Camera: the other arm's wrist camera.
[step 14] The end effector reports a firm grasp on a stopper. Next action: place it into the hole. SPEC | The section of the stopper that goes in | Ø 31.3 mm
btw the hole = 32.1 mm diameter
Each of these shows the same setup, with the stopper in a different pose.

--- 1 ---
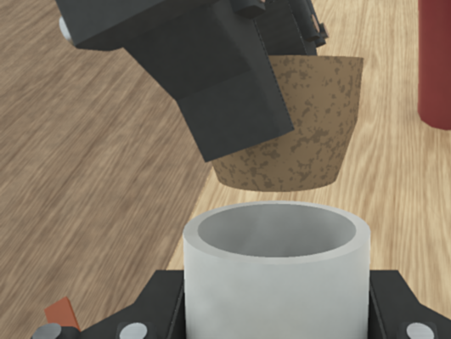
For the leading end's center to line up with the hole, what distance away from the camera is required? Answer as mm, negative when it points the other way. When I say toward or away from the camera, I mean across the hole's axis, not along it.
0
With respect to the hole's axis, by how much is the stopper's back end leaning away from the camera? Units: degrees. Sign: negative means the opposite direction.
0
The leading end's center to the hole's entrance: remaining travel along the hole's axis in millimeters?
10 mm

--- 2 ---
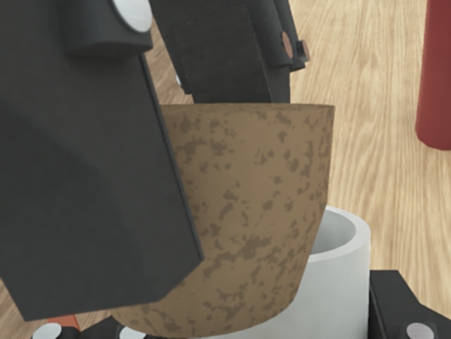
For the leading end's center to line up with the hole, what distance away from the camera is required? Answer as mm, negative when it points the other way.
32
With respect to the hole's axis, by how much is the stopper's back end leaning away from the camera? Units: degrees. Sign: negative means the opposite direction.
2
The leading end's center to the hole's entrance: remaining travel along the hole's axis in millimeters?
3 mm

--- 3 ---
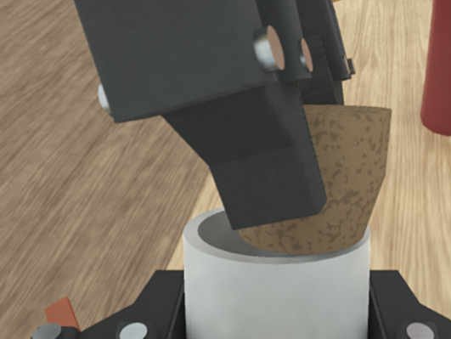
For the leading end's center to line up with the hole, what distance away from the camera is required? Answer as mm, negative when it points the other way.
5
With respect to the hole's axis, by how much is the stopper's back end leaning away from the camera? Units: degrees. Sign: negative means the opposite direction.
0
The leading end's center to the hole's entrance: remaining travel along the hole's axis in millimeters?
1 mm

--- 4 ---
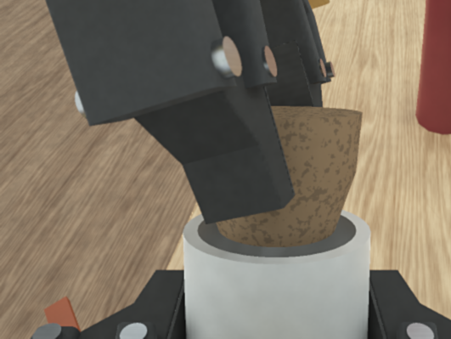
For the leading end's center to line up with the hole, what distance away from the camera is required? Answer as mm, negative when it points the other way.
0
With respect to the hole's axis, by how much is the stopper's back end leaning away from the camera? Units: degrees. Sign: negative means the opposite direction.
0
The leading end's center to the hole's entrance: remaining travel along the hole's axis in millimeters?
0 mm

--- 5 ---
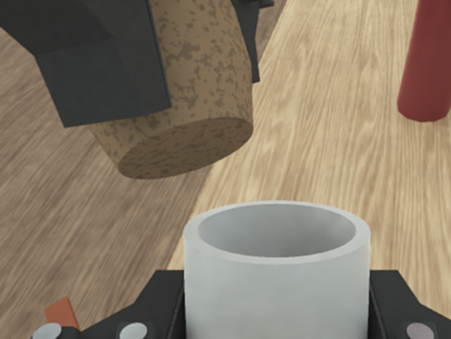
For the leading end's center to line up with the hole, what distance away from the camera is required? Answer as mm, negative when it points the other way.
10
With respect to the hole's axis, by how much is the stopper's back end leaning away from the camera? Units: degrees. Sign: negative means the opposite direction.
28
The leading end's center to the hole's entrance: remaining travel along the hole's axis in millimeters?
17 mm

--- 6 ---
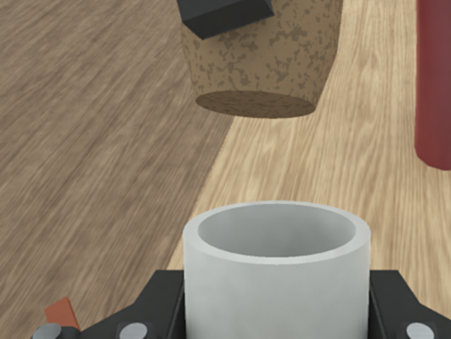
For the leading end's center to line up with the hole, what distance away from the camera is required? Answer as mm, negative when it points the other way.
-1
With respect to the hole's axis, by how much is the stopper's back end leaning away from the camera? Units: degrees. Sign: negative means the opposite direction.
17
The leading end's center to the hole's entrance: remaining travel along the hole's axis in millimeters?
24 mm

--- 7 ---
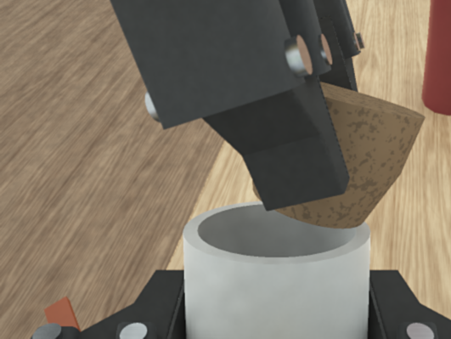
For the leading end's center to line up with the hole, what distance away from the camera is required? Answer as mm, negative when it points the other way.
-2
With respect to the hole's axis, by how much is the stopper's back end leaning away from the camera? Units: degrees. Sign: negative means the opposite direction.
-4
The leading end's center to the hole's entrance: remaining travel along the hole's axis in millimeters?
5 mm

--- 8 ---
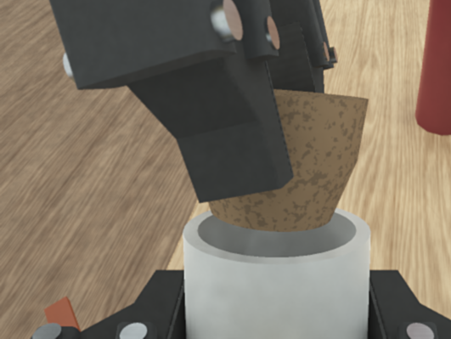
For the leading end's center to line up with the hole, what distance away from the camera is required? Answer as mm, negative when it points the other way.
3
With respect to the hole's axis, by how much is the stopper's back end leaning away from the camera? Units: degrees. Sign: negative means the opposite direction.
0
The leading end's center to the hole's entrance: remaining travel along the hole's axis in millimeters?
4 mm
